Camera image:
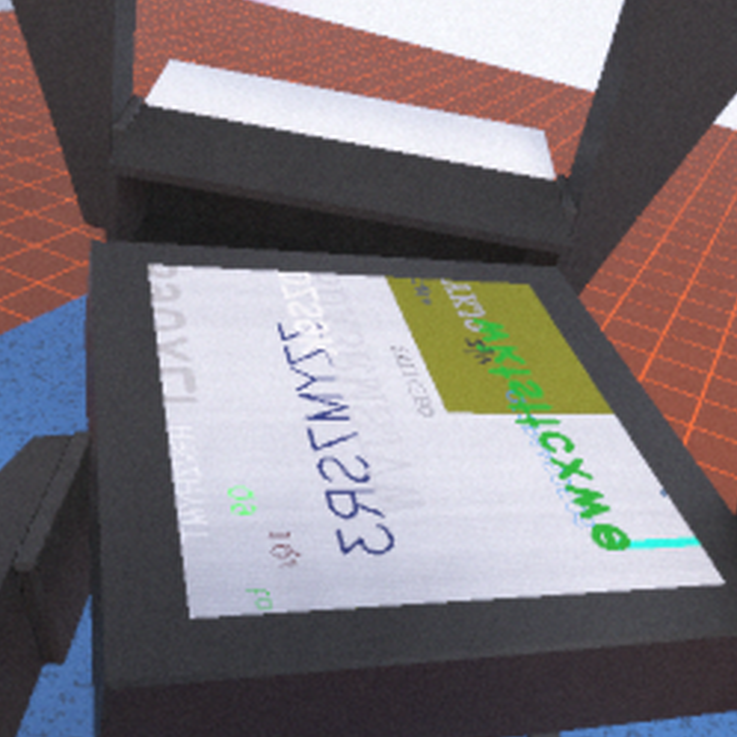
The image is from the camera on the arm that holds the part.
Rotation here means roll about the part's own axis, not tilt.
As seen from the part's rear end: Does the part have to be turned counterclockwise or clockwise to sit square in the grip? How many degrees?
counterclockwise, 15°
